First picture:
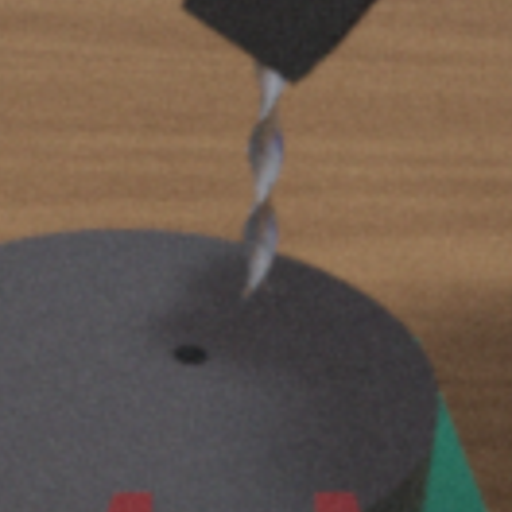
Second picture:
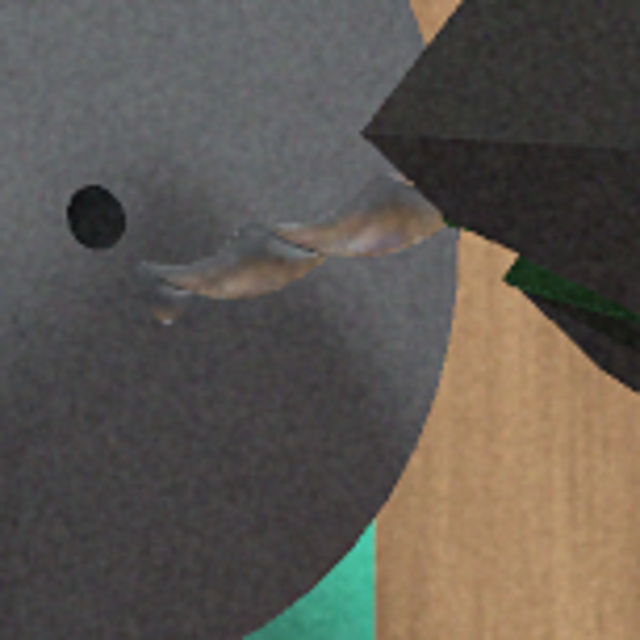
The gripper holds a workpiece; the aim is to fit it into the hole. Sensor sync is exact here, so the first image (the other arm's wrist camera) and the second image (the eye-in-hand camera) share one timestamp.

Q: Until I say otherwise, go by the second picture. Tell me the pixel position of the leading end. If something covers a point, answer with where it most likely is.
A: [154, 293]
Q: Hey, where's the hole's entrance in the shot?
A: [96, 218]
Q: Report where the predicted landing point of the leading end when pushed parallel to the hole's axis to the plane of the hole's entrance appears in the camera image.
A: [78, 323]
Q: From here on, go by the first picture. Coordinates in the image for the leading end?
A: [256, 295]
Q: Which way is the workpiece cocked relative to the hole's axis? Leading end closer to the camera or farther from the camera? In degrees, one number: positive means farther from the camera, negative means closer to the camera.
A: -5
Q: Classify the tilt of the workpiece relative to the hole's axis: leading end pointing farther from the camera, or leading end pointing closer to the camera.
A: closer
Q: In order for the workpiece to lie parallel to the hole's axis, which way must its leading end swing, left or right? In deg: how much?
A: left, 1 degree
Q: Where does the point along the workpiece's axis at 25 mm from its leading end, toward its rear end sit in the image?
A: [267, 124]
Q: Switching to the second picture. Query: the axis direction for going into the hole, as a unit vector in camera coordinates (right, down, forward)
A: [-0.66, 0.32, 0.68]
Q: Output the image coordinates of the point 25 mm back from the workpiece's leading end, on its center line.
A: [402, 207]
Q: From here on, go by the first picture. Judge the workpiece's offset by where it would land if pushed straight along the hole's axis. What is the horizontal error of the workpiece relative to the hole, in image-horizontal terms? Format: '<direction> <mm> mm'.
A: right 8.4 mm
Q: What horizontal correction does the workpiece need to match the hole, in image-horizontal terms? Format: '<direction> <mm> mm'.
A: left 8.4 mm
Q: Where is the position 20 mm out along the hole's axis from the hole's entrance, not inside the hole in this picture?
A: [199, 229]
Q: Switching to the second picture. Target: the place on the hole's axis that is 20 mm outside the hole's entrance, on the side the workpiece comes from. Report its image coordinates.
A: [248, 147]
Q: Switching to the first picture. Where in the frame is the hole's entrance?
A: [190, 354]
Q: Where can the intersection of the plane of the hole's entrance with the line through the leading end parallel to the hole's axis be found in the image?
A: [250, 358]
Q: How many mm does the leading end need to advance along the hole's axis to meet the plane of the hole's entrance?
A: 10.3 mm
